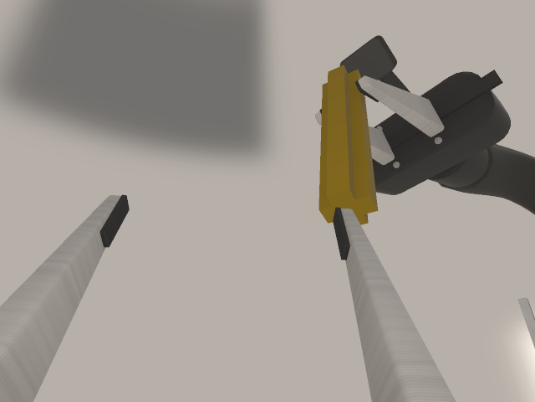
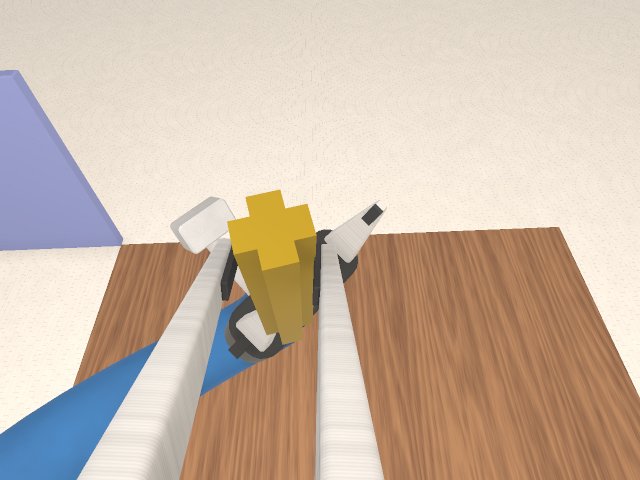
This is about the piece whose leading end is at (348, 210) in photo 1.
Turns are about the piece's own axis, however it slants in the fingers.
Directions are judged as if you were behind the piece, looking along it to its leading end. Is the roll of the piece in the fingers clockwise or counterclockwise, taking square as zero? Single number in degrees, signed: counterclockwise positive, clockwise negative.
17
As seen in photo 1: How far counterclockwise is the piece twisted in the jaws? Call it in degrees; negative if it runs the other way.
-17
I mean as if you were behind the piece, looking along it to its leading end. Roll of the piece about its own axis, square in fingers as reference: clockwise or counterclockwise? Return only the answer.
Counterclockwise
